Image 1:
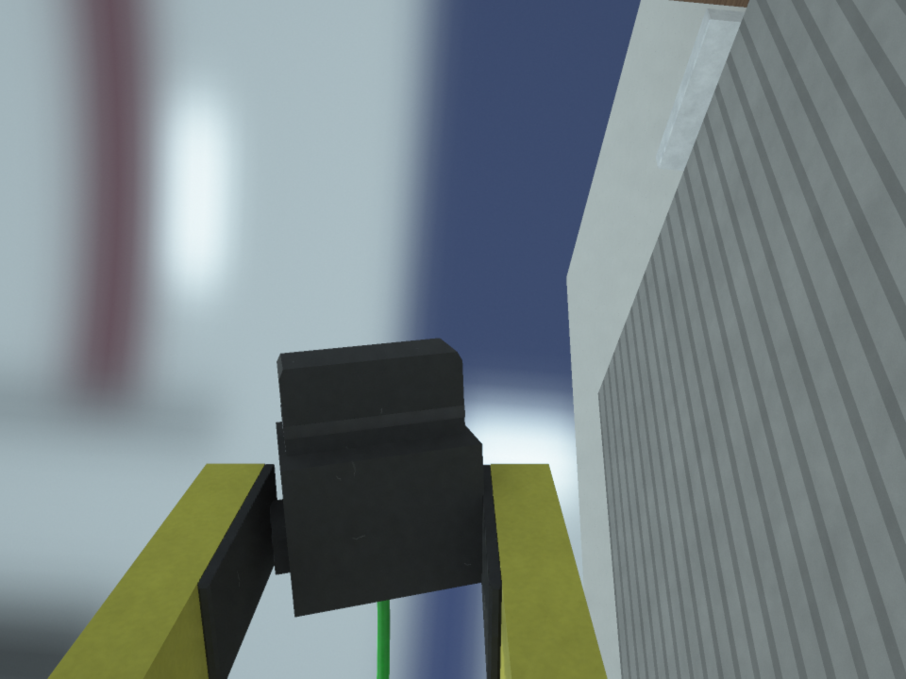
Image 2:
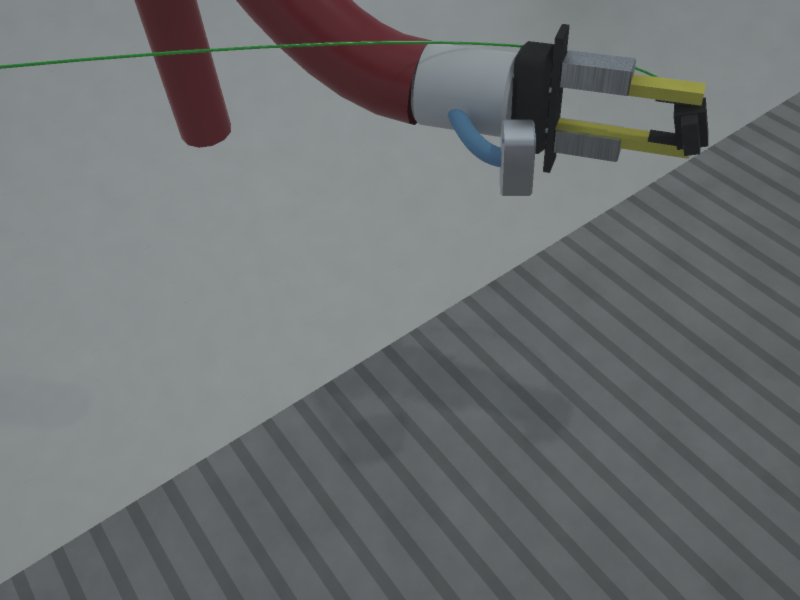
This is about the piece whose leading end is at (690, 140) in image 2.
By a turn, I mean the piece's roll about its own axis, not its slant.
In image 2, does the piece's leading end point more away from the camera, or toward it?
toward
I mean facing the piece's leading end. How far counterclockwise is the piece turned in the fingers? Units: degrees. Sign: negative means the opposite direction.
15
